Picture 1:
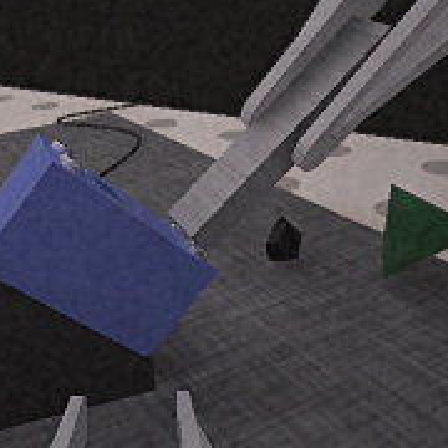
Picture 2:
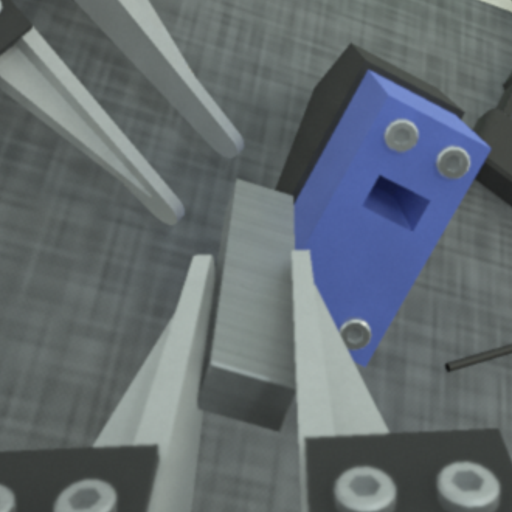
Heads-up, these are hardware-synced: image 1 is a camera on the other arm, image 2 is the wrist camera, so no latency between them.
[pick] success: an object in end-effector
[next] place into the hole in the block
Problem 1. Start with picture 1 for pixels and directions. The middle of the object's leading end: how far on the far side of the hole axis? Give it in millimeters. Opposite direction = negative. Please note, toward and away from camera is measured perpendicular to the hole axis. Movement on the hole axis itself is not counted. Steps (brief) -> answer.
Picture 1: tip at (187, 233), hole at (107, 188)
Picture 2: tip at (259, 203), hole at (396, 203)
Let g be the gap along the axis, d the offset away from picture 1's camera, and s the offset to the right in picture 1
s ≈ 19.7 mm
In picture 1 it looks 2.7 mm out along the axis: 0.99 g + 0.13 d - 0.01 s = 2.7
In picture 2 it looks -10.8 mm out along the axis: 0.36 g + 0.92 d + 0.14 s = -10.8
Solving: g = 5.1 mm, d = -16.7 mm
Answer: -16.7
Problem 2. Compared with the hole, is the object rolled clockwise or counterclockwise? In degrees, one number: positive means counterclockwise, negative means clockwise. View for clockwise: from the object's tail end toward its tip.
10
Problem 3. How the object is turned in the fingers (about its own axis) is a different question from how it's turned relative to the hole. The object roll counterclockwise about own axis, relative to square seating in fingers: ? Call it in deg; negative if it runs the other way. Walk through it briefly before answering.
Across its tip, its midline runs from (177, 225) to (196, 241)
Square in the fingers, that would run from (181, 228) to (192, 238)
So it's rolled about 21° clockwise
Answer: -21
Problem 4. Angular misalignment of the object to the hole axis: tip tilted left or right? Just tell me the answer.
left
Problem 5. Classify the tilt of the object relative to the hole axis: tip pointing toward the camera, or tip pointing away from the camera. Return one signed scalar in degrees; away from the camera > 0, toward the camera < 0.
-4
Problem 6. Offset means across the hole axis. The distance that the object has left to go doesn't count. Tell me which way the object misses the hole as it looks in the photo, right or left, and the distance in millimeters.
Right, 19.7 millimeters
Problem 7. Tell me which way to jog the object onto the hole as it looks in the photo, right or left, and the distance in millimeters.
Left, 19.7 millimeters
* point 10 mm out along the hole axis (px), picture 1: (133, 154)
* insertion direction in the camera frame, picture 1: [-0.61, 0.77, 0.17]
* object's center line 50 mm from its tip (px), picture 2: (247, 377)
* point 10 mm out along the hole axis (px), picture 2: (405, 222)
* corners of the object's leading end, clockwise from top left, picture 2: (236, 178), (293, 195), (281, 227), (225, 210)
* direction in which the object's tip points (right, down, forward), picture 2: [0.01, -0.24, 0.97]
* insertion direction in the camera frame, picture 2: [-0.03, -0.14, 0.99]
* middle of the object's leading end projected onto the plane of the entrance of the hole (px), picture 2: (259, 194)
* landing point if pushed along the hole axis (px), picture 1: (171, 252)
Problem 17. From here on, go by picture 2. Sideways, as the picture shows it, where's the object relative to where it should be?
Too far left
